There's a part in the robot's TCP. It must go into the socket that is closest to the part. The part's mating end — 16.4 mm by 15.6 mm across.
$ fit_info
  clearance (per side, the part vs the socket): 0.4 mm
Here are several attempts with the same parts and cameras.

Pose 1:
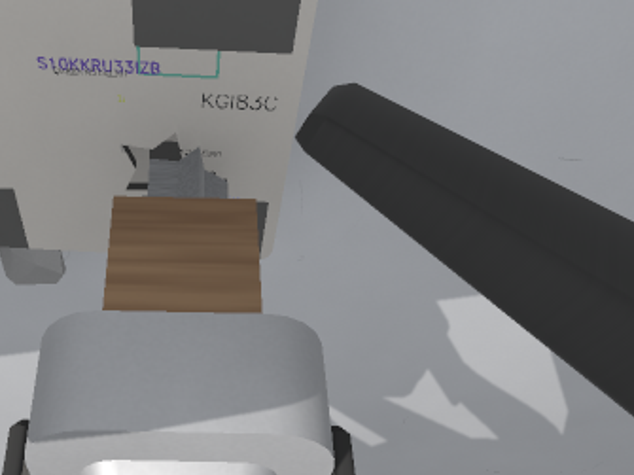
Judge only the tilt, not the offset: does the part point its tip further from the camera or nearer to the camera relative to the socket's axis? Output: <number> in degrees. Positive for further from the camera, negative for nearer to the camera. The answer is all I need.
1
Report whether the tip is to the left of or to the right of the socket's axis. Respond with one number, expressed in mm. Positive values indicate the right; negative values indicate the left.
4.9
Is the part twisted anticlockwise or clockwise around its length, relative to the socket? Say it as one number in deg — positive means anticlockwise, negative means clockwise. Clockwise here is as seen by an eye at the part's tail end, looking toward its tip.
0
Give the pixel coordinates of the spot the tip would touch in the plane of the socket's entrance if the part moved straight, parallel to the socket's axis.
[185, 172]

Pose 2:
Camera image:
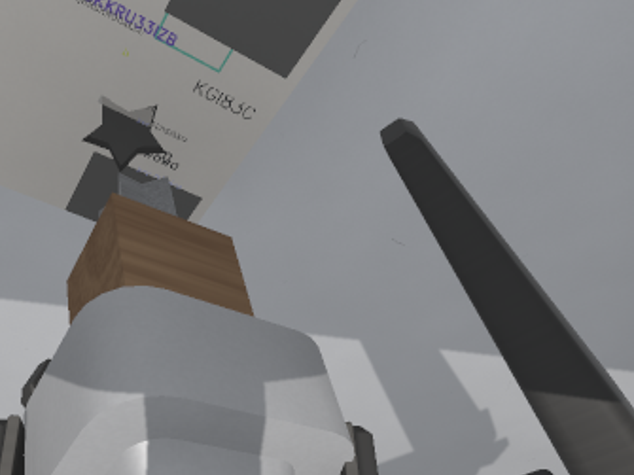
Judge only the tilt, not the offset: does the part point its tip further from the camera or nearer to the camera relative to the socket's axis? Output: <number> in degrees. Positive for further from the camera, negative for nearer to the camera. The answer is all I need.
4
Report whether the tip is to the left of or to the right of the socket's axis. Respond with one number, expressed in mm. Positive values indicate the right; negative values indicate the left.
2.7
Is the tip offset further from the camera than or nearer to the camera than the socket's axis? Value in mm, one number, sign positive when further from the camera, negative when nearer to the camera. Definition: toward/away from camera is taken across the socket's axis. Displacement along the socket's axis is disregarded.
7.0
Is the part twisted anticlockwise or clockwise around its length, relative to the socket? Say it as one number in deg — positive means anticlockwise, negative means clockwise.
0
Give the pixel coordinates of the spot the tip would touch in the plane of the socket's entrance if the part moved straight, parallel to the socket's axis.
[138, 163]

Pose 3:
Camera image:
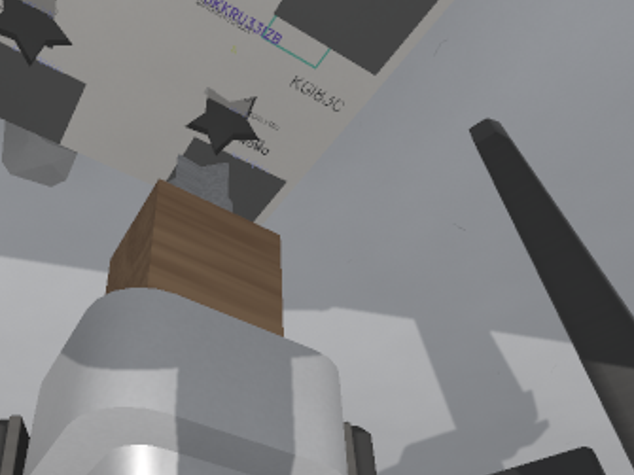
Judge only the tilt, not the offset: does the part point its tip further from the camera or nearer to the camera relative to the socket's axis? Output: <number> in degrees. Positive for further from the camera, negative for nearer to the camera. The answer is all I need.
2
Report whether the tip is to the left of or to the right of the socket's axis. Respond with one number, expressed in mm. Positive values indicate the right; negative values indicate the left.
-6.2
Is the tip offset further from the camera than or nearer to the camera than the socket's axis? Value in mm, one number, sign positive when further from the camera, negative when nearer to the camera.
-6.1
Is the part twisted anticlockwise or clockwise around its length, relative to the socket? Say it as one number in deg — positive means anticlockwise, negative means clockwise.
1
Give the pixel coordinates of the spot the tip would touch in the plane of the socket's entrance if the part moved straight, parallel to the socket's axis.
[197, 98]

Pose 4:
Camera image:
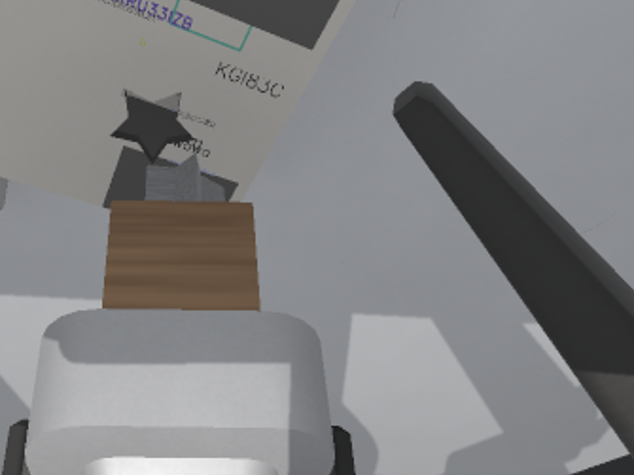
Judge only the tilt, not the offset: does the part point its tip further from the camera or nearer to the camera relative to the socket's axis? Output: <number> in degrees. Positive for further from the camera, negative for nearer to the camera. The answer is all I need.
1
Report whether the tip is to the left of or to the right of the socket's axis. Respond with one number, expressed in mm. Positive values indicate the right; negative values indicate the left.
6.4
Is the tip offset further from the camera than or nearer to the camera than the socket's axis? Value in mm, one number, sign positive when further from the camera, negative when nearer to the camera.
5.2
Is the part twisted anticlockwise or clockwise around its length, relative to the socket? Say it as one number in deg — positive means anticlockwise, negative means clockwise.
20
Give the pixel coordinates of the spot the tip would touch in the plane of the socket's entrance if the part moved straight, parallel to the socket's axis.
[182, 149]

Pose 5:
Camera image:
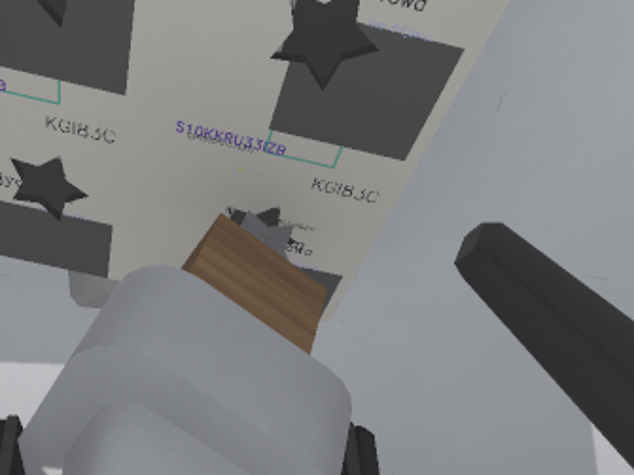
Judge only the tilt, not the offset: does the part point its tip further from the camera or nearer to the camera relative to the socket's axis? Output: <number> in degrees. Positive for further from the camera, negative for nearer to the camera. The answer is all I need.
13
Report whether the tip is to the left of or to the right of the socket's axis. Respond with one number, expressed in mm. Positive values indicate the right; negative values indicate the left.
1.5
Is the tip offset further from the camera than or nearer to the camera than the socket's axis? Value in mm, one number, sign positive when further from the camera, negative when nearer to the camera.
-0.7
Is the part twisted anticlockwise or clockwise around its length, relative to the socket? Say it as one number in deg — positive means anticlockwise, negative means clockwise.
-18
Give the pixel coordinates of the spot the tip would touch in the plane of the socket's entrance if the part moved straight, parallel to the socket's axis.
[263, 231]

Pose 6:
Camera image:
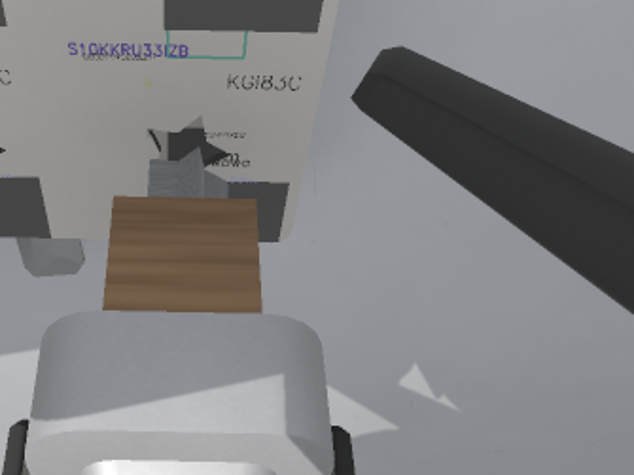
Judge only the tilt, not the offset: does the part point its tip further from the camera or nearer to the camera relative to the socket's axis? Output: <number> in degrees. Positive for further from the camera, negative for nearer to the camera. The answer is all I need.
0
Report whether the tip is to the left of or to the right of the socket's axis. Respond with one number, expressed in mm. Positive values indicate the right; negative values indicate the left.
0.0
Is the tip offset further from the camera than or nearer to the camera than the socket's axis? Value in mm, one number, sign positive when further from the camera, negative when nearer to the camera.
0.0
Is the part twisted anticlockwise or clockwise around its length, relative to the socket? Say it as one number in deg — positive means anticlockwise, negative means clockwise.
0
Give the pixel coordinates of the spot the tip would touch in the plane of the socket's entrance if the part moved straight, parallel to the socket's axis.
[185, 154]

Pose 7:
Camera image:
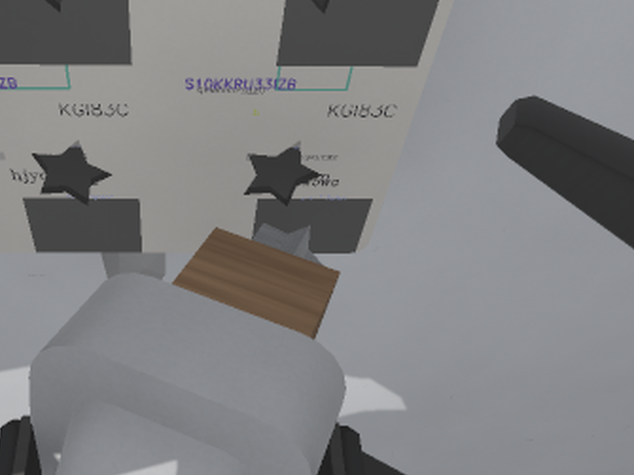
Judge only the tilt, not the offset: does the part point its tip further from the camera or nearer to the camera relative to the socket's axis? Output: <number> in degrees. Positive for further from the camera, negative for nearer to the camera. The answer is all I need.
21
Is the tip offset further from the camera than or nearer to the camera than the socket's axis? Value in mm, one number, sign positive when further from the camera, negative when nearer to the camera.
5.0
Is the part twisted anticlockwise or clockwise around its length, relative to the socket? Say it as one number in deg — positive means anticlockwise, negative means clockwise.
-5
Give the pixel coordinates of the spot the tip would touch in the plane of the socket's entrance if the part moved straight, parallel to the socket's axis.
[281, 192]
